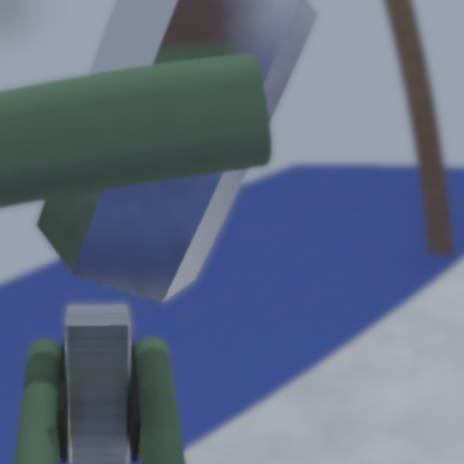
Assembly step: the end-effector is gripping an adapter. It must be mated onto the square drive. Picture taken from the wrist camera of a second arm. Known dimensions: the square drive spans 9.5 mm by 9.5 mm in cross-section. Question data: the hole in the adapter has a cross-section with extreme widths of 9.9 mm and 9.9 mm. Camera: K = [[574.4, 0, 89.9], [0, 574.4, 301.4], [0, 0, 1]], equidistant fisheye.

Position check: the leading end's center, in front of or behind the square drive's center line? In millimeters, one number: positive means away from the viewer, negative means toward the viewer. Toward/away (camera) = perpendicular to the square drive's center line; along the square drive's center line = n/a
-15
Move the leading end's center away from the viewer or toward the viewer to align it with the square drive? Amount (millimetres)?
15 mm away
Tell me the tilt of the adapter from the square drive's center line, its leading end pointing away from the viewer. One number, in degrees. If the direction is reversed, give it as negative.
+13
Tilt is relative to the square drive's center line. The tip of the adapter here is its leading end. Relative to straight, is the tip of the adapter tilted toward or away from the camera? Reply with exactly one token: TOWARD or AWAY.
AWAY
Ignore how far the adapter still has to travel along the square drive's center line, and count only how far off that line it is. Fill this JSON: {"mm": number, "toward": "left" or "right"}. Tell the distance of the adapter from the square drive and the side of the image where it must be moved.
{"mm": 3, "toward": "left"}
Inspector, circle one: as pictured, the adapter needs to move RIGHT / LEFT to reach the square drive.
Left
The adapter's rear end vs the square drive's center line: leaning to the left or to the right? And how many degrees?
20° right
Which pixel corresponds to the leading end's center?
[116, 254]
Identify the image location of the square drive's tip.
[97, 314]
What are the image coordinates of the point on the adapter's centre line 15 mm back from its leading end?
[165, 137]
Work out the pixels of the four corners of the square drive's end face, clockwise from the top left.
[67, 304], [127, 303], [131, 325], [64, 325]
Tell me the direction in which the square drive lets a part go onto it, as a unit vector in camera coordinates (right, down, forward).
[0.02, 0.95, 0.31]
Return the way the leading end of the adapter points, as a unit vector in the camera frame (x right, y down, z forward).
[-0.33, 0.81, 0.49]
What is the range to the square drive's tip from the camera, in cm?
8.5 cm
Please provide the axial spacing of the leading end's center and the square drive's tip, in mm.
13
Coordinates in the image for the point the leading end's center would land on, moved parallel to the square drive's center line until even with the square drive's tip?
[116, 354]
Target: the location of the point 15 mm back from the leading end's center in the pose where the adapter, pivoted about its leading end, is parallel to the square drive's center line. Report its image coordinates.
[115, 125]
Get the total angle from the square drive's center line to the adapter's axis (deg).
24
